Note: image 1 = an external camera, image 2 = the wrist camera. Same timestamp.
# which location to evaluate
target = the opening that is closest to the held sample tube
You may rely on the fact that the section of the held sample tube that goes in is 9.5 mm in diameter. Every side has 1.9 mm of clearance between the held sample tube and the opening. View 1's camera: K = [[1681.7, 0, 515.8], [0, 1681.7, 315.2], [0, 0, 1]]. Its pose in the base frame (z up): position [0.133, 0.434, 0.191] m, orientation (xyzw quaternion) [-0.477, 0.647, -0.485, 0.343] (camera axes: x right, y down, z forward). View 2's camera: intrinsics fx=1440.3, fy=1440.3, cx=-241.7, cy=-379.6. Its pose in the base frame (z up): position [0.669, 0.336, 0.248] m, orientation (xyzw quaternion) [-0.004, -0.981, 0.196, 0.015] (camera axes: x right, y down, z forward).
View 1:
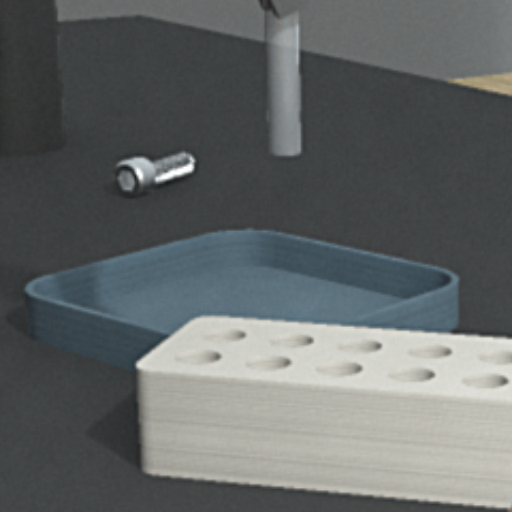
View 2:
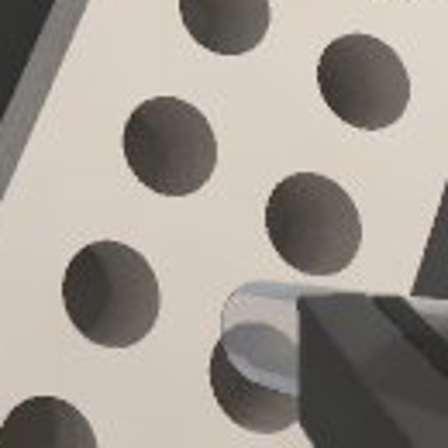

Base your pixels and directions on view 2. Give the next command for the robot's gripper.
It's lined up and straight, so push it straight in.

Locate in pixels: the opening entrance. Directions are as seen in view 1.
(291,340)

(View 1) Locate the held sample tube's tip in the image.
(284,153)

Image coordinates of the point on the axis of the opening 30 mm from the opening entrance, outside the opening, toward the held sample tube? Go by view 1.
(289,245)

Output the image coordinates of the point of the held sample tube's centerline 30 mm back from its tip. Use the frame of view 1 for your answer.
(281,50)

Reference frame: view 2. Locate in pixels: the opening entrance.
(111,293)

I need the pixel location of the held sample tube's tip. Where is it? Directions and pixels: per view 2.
(264,331)

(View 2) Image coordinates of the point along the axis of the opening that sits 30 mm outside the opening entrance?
(176,305)

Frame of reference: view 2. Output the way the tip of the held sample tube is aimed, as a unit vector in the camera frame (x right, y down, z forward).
[-0.03, 0.38, 0.92]

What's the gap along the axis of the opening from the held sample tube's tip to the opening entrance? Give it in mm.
58 mm

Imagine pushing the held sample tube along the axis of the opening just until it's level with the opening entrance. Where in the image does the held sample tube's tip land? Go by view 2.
(115,301)

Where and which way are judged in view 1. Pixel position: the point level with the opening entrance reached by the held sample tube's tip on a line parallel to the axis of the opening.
(288,341)

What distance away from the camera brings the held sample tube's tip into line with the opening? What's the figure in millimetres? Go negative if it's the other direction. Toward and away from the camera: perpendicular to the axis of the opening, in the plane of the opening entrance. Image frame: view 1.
1
